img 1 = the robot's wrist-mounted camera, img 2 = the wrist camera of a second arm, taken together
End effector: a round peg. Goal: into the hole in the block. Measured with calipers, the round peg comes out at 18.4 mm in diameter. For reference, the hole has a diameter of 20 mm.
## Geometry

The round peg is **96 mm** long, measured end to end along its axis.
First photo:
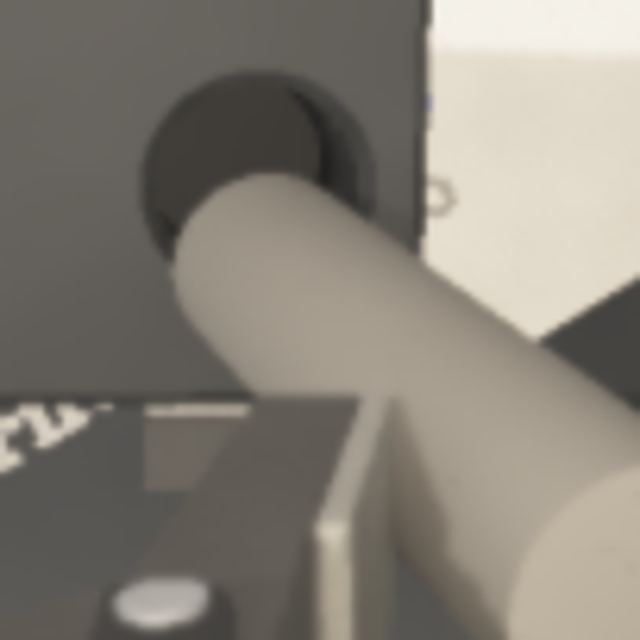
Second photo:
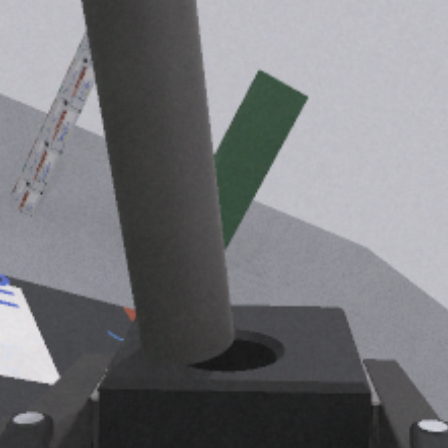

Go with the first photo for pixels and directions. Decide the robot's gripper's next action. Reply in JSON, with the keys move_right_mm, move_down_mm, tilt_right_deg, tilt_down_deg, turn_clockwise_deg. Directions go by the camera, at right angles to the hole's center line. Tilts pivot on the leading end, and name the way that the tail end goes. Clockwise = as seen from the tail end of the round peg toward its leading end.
{"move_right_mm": -0.5, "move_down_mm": -7.7, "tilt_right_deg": -9, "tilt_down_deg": -6, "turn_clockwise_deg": 0}
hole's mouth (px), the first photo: (260, 186)
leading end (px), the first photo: (267, 265)
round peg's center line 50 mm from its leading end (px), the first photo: (420, 402)
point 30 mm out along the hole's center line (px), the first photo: (288, 214)
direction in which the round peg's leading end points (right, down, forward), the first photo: [-0.40, -0.15, 0.90]
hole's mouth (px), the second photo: (227, 348)
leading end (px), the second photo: (188, 340)
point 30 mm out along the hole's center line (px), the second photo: (228, 200)
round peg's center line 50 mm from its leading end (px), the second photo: (151, 85)
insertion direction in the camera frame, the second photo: [-0.02, 0.97, 0.26]
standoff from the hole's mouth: 2 mm
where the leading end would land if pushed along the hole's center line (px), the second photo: (188, 349)
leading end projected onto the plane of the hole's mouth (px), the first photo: (265, 263)
